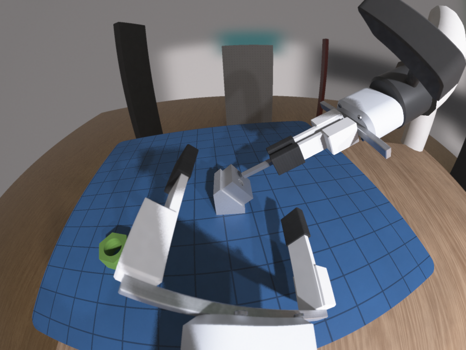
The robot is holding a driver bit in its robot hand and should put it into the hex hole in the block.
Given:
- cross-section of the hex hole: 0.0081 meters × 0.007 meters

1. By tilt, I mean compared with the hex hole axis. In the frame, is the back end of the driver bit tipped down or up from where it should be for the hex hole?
down
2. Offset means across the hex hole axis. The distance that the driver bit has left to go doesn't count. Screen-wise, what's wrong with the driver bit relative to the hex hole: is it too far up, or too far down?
It's too far up on the screen.
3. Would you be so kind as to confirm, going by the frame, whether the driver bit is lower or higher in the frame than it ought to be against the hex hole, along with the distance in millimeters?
Higher, 4.1 mm
